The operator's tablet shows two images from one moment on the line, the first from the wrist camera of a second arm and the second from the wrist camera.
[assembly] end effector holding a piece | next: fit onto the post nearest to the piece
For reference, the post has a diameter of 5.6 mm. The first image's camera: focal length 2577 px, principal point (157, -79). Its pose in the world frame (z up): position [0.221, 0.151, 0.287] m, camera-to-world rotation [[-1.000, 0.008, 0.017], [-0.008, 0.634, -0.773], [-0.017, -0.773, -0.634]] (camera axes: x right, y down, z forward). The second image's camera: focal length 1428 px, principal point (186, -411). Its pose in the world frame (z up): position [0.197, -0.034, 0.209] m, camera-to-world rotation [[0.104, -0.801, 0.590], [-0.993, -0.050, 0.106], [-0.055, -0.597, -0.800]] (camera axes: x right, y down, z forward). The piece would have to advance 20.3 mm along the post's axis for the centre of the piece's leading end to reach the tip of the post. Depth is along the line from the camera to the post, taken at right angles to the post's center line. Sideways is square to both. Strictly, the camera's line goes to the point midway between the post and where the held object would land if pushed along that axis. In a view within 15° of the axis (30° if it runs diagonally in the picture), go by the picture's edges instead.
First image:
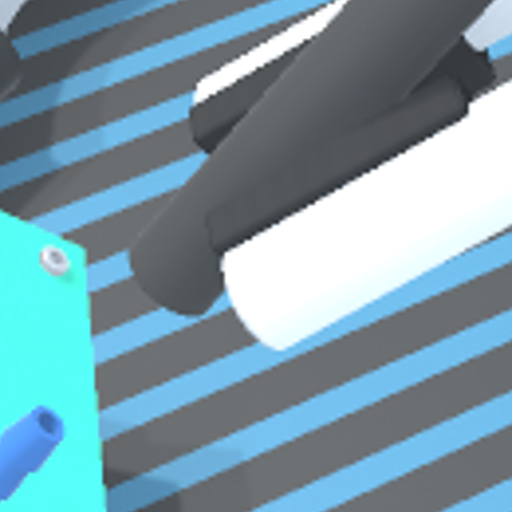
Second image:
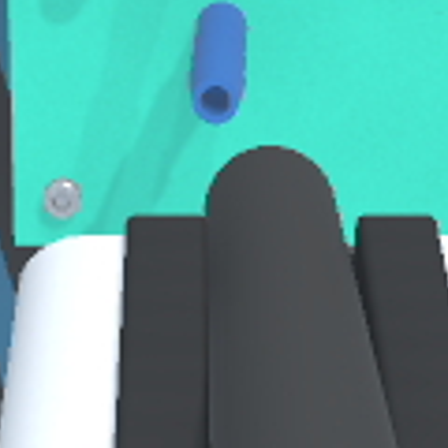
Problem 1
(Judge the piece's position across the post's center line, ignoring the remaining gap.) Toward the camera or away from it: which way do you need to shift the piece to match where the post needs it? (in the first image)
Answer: Toward

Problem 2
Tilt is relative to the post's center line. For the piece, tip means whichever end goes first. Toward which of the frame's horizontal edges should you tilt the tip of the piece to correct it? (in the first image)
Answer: Toward the top edge

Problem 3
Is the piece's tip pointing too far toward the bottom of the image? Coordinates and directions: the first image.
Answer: Yes

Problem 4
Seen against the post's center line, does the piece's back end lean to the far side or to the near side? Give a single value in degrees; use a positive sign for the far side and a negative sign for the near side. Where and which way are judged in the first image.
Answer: +2

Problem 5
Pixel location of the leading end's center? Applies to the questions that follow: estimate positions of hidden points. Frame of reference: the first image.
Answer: (168, 278)

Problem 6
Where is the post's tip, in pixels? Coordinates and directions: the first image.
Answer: (49, 423)

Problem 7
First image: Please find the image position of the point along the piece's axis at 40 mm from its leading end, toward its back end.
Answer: (406, 15)

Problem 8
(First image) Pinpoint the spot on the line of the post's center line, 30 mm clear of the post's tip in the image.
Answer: (221, 254)

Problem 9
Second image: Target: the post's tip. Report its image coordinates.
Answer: (215, 101)

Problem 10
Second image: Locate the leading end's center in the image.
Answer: (270, 210)

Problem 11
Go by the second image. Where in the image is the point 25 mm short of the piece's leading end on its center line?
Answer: (293, 386)

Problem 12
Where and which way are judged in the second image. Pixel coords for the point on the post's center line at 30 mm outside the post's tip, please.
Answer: (202, 256)

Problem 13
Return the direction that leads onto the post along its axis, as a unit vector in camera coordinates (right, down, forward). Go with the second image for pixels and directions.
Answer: [0.05, -0.02, 1.00]

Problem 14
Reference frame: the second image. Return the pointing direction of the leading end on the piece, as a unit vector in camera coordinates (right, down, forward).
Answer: [0.00, 0.01, 1.00]

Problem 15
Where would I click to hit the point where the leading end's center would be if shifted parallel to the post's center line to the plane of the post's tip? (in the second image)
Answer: (268, 111)

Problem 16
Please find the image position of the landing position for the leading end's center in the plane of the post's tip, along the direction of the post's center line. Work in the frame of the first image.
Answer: (54, 390)
